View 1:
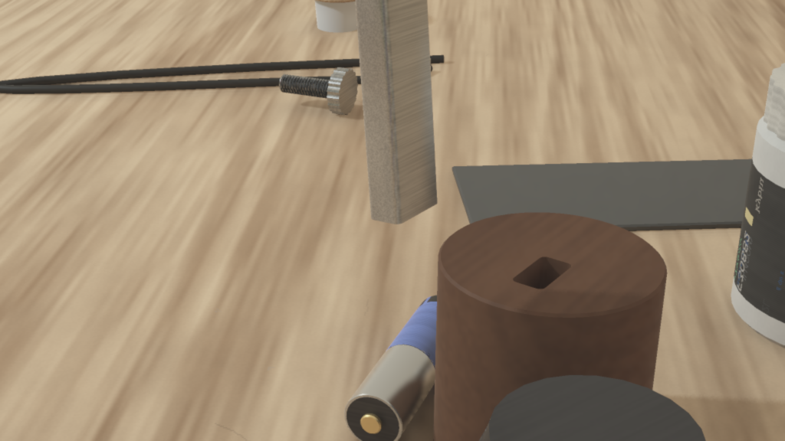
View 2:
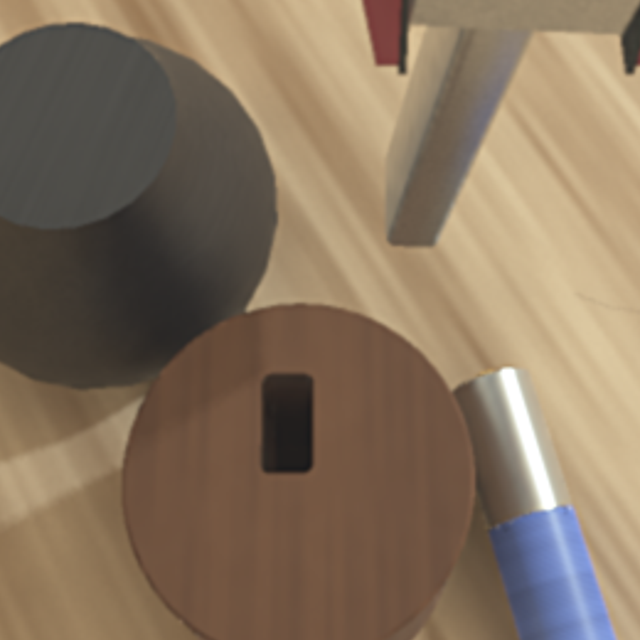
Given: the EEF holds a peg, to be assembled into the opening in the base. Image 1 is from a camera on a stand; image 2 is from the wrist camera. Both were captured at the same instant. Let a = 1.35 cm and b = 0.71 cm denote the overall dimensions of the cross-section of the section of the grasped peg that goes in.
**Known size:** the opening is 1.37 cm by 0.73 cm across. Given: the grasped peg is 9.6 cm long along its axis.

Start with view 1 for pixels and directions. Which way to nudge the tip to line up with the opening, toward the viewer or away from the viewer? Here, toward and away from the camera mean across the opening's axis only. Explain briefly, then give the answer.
View 1: tip at (404, 210), opening at (542, 272)
View 2: tip at (411, 198), opening at (287, 422)
Let g be the gap along the axis, d the offset away from view 1's camera, and s the offset to the right in view 1
s ≈ -27.6 mm
In view 1 it looks 9.8 mm out along the axis: 0.89 g + 0.46 d + 0.03 s = 9.8
In view 2 it looks 25.3 mm out along the axis: 0.23 g - 0.92 d - 0.33 s = 25.3
Solving: g = 18.6 mm, d = -12.9 mm
Final answer: away
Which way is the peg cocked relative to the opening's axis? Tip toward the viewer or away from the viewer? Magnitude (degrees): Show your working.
Tip at (404, 210)
30 mm back along its center line: (395, 54)
If it were straight, that would be at (406, 57)
The difference has a component of 3.2 px away from the viewer
At about 1.67 px/mm, that's 3.2 / 1.67 = 1.9 mm
Its rear end leans asin(1.9 / 30) = 4° that way, so its tip points toward the viewer
Final answer: toward, 4°
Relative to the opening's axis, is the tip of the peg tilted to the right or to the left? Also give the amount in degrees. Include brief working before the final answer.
Tip at (404, 210)
30 mm back along its center line: (395, 54)
If it were straight, that would be at (406, 57)
The difference has a component of 12.1 px to the left
At about 5.57 px/mm, that's 12.1 / 5.57 = 2.2 mm
Its rear end leans asin(2.2 / 30) = 4° that way, so its tip points to the right
Final answer: right, 4°
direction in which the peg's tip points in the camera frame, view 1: [0.06, 0.93, 0.36]
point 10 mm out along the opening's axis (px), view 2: (284, 405)
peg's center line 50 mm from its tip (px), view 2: (476, 27)
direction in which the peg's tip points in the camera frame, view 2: [-0.10, 0.43, 0.90]
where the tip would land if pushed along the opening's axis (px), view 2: (407, 246)
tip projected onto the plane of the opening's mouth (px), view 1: (403, 297)
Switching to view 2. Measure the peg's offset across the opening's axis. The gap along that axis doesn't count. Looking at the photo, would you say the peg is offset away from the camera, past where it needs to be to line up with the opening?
Yes
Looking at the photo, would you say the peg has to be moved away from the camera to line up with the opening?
No
